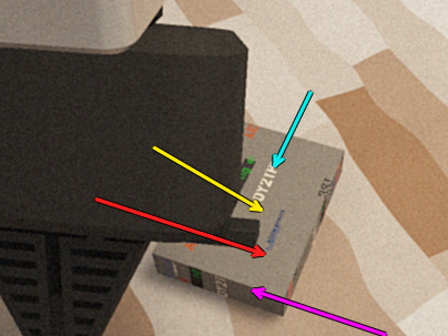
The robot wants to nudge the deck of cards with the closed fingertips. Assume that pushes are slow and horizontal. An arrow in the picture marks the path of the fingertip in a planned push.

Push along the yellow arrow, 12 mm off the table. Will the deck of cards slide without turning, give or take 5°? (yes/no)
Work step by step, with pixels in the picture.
The push goes from [154, 147] to [260, 209].
In the picture, it goes mostly right.
The center of mass is at [254, 209].
The push's line passes through the center of mass.
Pushing right, through the center of mass, slides it with almost no turn.
Answer: yes
